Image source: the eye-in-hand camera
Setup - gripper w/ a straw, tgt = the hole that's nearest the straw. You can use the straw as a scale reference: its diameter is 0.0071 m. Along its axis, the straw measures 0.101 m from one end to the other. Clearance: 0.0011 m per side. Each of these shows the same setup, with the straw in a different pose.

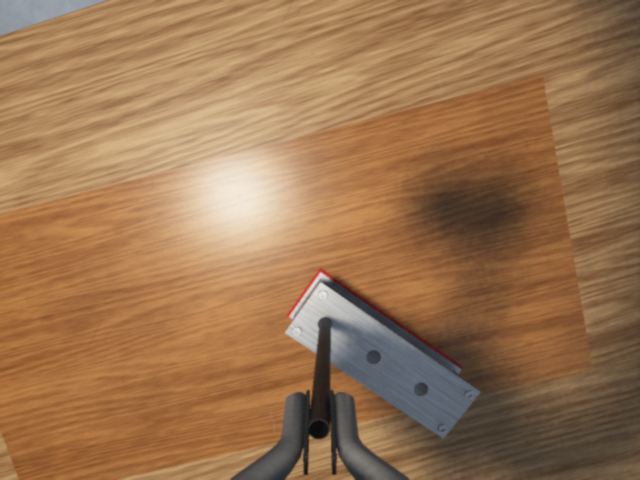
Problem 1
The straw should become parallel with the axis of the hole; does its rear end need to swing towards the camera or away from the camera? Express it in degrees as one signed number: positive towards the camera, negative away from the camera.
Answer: -1
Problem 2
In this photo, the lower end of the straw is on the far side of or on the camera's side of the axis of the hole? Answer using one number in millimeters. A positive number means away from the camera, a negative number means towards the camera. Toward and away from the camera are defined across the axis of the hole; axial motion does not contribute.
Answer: -2.1
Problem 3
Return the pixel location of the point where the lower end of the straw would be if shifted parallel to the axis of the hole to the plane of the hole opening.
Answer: (325,321)

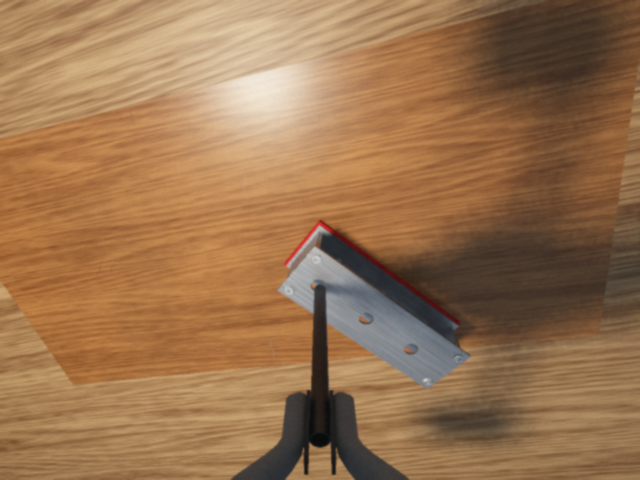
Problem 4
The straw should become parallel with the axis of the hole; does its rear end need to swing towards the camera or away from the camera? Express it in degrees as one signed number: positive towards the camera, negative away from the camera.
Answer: -6
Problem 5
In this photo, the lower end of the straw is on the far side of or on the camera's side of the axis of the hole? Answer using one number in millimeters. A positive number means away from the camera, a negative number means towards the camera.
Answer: 0.4
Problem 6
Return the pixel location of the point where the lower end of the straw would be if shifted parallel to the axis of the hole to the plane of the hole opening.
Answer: (320,286)

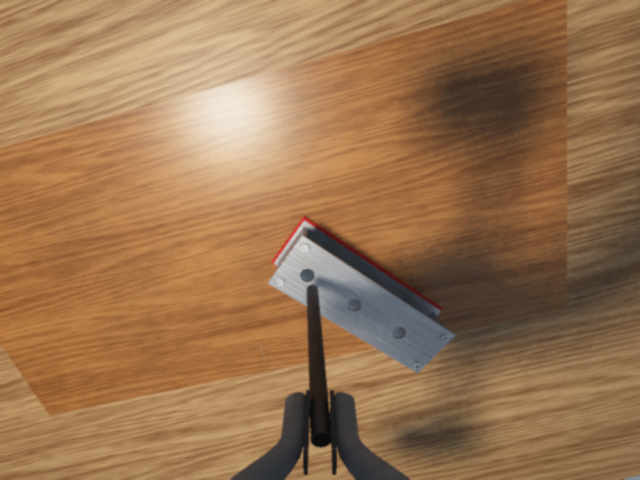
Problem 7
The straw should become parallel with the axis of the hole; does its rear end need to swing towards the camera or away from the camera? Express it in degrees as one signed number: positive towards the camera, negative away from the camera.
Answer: 0
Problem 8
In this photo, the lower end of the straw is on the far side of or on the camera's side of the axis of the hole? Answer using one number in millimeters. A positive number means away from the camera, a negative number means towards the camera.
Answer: 2.7
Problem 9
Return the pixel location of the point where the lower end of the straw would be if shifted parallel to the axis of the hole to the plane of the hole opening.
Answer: (312,279)

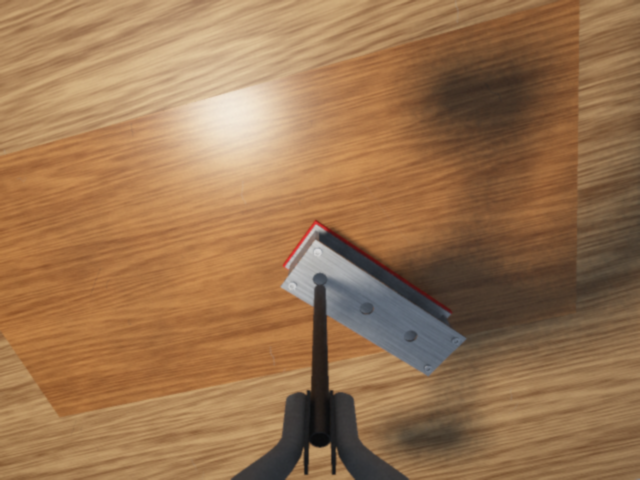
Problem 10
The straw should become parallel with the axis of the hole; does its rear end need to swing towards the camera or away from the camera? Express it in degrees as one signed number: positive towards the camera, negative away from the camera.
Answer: 0
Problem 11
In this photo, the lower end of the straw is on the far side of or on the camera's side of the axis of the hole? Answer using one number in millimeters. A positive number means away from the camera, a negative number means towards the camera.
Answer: 0.0
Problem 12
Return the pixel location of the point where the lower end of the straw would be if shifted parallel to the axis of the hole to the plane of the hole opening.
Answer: (320,279)
